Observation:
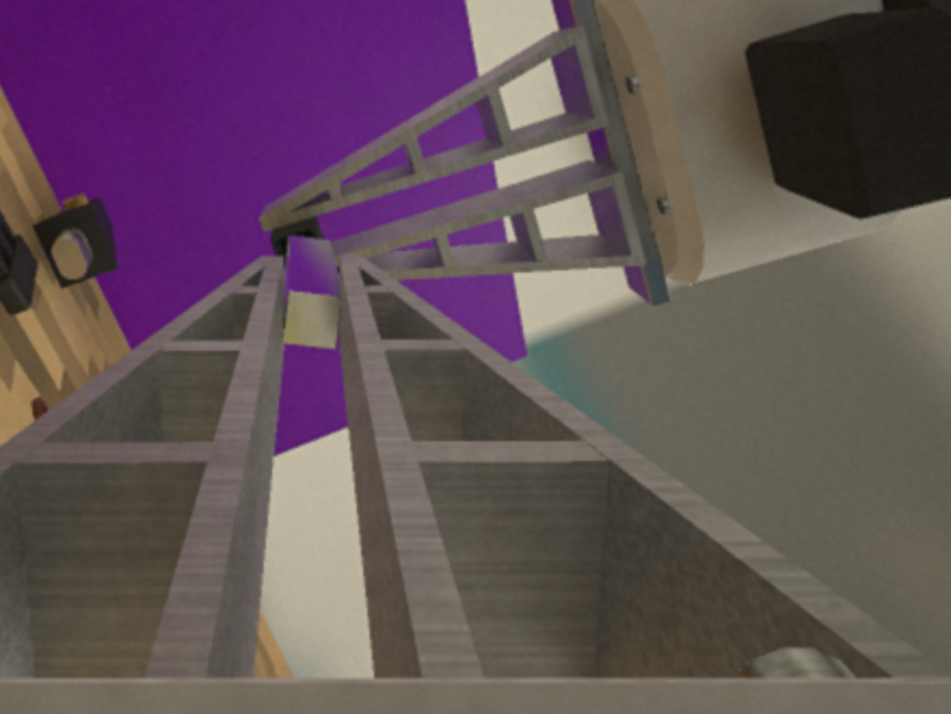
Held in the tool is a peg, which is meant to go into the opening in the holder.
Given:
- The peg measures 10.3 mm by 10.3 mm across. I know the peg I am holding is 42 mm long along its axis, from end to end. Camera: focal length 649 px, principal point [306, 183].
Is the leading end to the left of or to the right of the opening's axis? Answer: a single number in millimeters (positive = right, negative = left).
2.4
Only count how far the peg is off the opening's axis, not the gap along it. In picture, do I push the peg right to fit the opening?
No
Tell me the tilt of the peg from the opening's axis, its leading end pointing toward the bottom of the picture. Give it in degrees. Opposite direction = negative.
-1
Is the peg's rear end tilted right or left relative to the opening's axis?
right
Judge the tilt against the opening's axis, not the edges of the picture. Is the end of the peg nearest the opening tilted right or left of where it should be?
left
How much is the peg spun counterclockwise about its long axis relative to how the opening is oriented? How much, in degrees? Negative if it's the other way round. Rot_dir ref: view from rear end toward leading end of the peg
-26
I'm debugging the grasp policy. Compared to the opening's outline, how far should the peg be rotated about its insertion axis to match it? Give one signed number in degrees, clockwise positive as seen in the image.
-26°
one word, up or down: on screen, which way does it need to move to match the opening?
down
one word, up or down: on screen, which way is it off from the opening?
up
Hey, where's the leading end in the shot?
[306, 257]
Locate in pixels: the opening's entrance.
[299, 251]
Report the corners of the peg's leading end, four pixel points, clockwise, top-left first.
[289, 235], [330, 240], [324, 279], [283, 274]
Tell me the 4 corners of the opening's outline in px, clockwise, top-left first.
[275, 240], [310, 228], [322, 263], [287, 274]
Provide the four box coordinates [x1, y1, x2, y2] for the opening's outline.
[275, 228, 322, 274]
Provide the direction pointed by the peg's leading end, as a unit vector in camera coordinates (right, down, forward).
[-0.02, -0.17, 0.99]
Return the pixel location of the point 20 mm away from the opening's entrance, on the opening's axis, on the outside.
[297, 271]
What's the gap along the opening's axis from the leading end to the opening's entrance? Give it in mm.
Hard to tell from nearly end-on: about 12 to 31 mm. A look from the side would settle it.
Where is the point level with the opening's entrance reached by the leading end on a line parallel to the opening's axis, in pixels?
[307, 237]
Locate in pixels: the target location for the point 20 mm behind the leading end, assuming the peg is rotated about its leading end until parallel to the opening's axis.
[306, 281]
